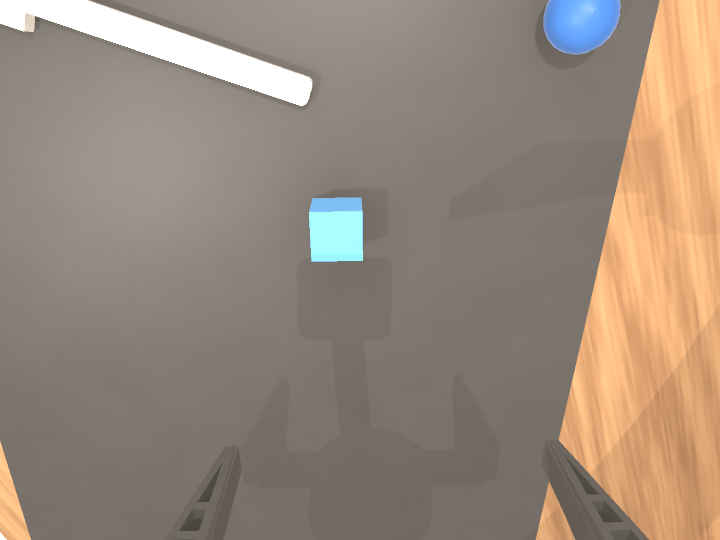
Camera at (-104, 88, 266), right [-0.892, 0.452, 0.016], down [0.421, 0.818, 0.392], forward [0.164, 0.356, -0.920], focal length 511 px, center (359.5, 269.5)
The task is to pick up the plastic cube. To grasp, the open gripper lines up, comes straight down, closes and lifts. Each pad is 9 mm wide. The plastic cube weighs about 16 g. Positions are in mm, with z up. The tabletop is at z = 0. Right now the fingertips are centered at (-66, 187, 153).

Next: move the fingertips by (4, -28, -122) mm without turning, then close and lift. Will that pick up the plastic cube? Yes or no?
No

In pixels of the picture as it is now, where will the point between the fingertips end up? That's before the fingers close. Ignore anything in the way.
(341, 236)

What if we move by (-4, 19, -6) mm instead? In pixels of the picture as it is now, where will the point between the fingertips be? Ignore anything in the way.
(429, 477)

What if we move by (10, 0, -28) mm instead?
(359, 404)

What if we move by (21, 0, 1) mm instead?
(327, 482)

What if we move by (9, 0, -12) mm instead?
(362, 436)

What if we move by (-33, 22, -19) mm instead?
(511, 423)

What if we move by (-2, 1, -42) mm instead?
(389, 372)

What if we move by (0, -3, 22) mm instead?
(394, 514)
